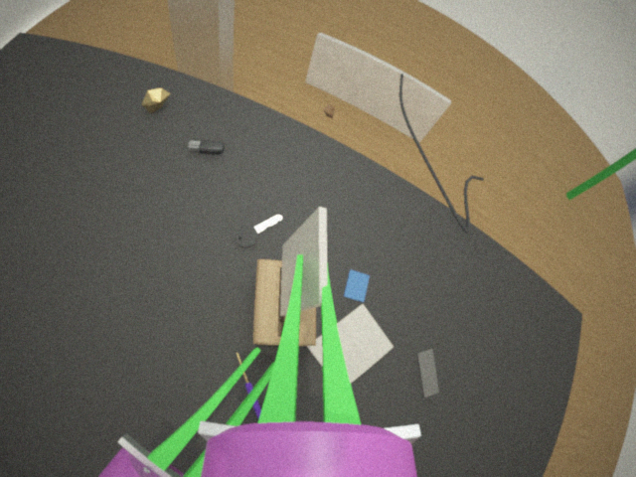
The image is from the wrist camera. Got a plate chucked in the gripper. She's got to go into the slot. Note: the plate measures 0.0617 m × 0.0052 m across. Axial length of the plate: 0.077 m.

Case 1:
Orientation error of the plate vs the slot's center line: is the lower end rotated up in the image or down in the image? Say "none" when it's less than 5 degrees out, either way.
none

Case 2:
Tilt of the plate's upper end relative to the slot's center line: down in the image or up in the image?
Up

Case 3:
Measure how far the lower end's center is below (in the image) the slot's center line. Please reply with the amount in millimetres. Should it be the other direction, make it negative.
-17.1

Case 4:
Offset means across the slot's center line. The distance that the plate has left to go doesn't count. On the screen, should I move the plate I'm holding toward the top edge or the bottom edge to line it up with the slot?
bottom

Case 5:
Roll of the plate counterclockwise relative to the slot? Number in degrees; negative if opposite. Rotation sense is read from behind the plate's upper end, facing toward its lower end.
0

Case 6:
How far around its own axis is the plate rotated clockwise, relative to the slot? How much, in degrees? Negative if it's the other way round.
0

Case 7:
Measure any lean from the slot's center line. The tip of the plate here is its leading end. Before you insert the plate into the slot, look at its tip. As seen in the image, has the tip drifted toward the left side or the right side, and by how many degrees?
The left side, 12 degrees
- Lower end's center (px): (284, 279)
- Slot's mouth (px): (282, 301)
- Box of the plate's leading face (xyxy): [280, 245, 288, 316]
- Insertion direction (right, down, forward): [-0.21, 0.33, 0.92]
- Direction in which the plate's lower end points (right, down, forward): [-0.41, 0.33, 0.85]
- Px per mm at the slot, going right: 1.1
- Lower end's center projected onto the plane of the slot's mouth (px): (283, 282)
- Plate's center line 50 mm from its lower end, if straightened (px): (291, 265)
